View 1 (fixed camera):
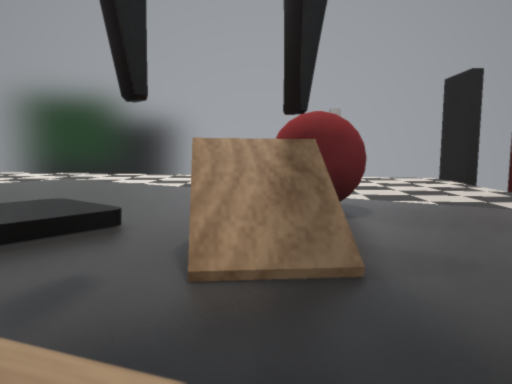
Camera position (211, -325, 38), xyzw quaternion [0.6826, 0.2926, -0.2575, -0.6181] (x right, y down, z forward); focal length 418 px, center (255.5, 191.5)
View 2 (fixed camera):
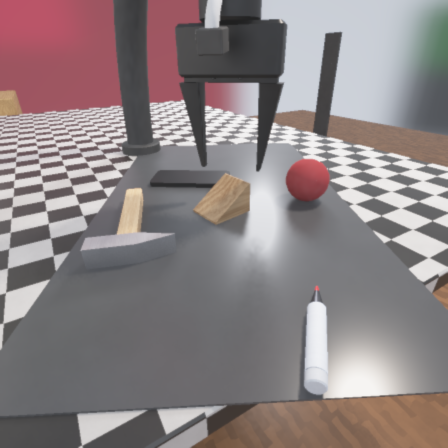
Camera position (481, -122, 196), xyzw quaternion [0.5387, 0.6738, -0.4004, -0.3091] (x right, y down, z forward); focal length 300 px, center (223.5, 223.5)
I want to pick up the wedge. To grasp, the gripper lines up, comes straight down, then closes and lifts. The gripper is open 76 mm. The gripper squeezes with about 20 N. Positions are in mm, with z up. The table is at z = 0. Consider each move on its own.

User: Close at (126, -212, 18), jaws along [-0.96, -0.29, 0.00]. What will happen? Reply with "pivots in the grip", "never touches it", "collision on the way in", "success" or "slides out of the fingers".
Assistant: collision on the way in

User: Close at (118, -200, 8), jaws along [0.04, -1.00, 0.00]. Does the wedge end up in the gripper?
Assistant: No.
